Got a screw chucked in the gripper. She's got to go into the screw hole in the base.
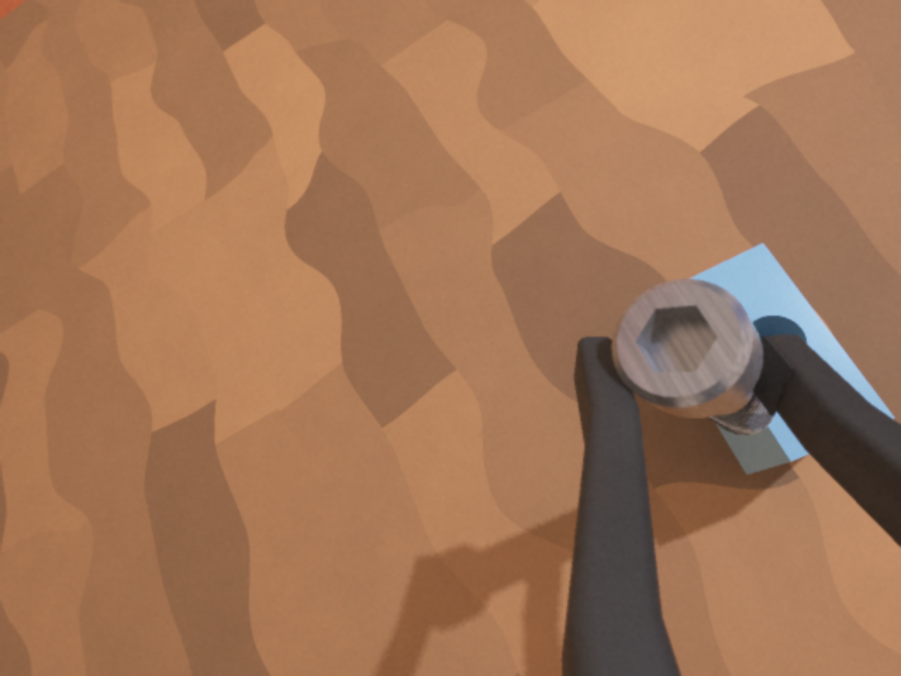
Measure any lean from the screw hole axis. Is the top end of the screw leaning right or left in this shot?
Left.
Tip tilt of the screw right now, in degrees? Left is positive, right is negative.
-19°
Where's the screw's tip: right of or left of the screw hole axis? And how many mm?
Left, 17.4 mm
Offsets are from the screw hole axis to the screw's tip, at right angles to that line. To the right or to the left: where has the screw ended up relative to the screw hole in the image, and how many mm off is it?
To the left, 17.4 mm
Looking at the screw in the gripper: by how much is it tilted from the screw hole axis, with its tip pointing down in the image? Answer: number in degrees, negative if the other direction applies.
2
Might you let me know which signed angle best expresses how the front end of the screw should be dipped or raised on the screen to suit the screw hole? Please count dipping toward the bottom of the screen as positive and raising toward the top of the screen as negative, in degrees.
-2°
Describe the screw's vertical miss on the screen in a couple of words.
Too far down
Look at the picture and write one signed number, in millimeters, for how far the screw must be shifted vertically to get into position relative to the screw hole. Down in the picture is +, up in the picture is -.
-27.4 mm
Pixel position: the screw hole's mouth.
[774, 341]
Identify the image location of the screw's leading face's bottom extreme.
[747, 433]
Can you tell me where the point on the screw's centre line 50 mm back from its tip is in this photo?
[712, 376]
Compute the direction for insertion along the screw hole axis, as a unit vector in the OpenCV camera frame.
[0.30, 0.29, 0.91]
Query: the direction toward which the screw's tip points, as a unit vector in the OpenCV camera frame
[0.59, 0.28, 0.76]
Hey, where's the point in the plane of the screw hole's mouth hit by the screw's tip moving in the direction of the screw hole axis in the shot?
[736, 414]
